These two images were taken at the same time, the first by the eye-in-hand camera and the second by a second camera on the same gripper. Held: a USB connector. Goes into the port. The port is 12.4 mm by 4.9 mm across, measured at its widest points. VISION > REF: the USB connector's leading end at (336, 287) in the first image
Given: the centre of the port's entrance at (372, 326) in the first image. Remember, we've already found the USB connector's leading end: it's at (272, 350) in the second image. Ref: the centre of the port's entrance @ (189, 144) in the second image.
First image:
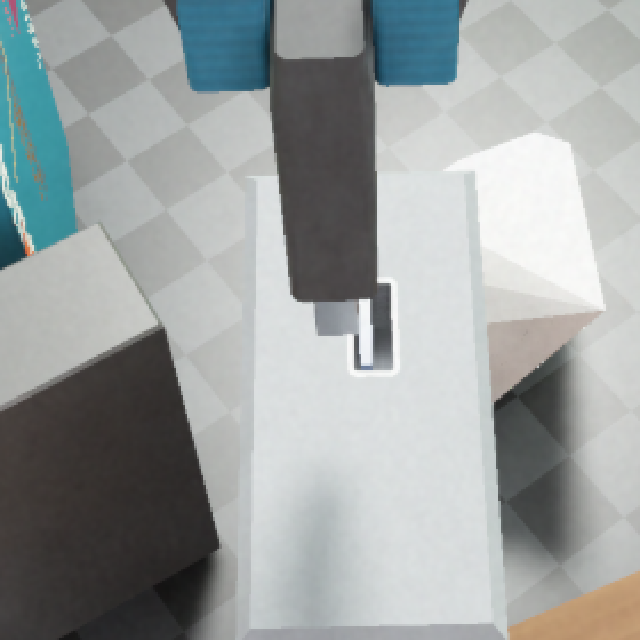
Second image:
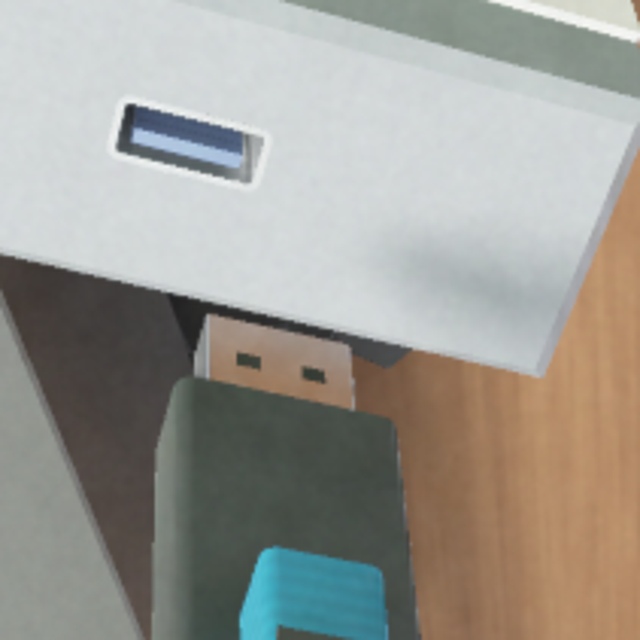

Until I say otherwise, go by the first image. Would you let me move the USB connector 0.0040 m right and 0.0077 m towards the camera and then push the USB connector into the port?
No. That move goes the wrong way. Move the USB connector 0.0040 m right and 0.0077 m away from the camera. Then guide it straight in.
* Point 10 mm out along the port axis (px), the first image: (371, 285)
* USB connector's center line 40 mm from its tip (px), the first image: (322, 57)
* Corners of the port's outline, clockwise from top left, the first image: (351, 282), (391, 281), (394, 371), (353, 372)
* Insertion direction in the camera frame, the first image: [0.02, 0.52, 0.85]
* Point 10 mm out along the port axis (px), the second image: (189, 202)
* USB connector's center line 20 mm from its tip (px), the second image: (279, 501)
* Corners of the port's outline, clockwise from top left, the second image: (125, 101), (265, 136), (251, 185), (113, 151)
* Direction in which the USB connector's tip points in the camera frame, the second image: [-0.10, -0.68, 0.73]
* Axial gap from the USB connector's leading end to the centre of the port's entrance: 0.0235 m
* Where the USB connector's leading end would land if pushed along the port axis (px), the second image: (265, 202)
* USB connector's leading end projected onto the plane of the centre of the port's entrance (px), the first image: (342, 384)

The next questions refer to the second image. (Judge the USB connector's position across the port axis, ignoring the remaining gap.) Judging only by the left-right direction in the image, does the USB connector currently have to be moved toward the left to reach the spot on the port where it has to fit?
Yes

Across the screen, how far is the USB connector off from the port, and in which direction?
6.5 mm to the right
